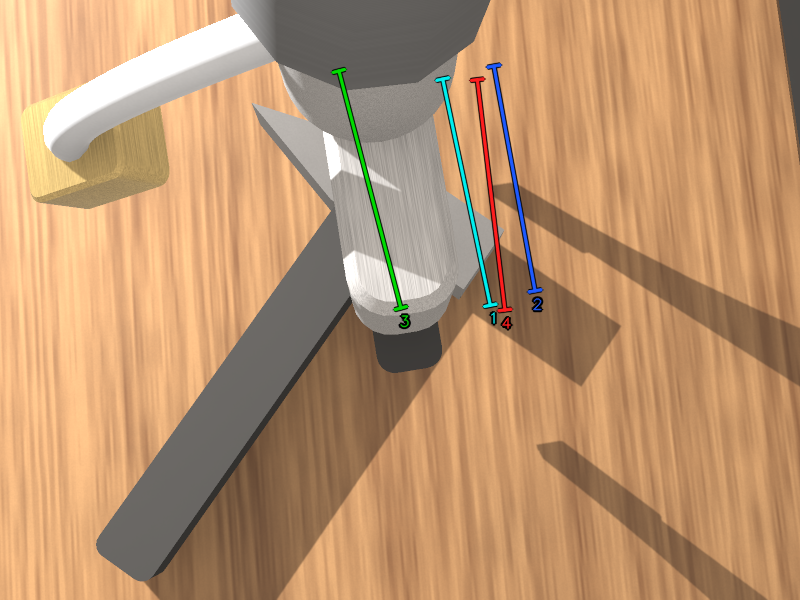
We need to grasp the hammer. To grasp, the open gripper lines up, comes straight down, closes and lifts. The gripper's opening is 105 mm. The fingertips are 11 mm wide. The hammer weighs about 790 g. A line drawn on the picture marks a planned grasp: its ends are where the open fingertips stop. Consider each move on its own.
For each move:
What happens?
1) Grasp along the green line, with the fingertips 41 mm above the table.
The fingers miss it, and close on air.
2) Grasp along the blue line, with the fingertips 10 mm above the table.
The fingers miss it, and close on air.
